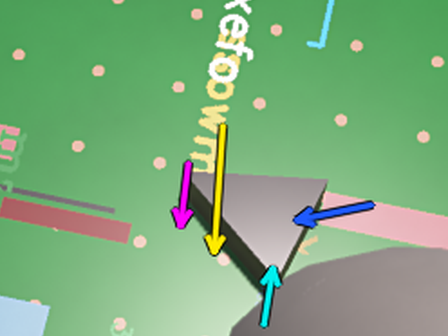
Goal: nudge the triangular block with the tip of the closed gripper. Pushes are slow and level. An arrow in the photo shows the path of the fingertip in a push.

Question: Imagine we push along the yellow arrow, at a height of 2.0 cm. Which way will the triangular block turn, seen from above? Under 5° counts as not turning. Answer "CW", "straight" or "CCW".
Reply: CCW
